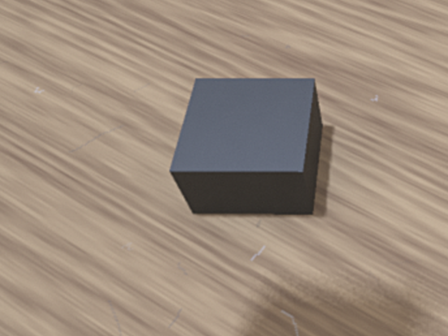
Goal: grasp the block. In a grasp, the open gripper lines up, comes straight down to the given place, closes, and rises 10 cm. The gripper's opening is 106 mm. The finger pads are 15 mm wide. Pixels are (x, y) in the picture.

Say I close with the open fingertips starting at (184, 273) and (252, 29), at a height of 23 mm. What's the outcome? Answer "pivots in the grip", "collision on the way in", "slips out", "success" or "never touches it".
success
